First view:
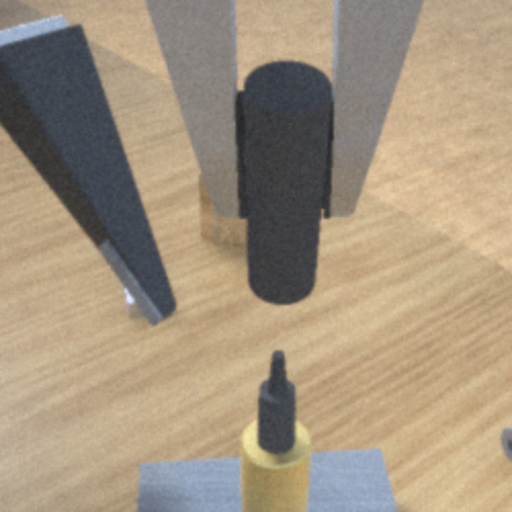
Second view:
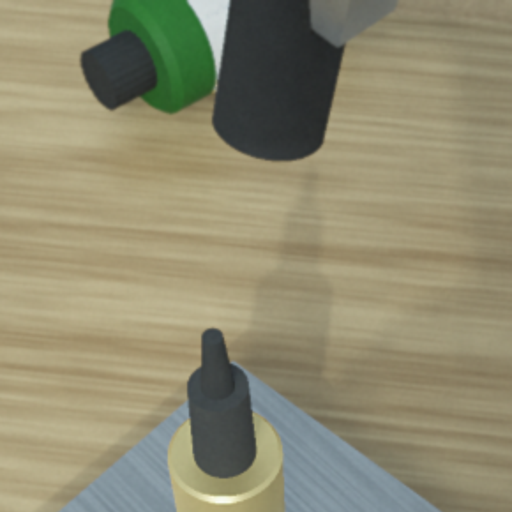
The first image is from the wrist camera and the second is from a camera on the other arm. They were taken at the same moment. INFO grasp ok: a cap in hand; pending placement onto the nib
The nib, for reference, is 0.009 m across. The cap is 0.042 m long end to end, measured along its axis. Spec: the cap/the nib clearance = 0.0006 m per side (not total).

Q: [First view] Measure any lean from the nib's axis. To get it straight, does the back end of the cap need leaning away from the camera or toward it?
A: Away from the camera

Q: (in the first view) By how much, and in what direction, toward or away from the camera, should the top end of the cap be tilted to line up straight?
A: 15° away from the camera

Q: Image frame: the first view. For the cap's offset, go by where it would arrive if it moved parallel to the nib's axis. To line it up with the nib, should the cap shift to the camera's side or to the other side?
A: the other side

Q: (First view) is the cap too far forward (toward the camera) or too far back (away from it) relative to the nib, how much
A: too far forward, 10 mm

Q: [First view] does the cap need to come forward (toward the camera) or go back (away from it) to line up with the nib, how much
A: back, 10 mm
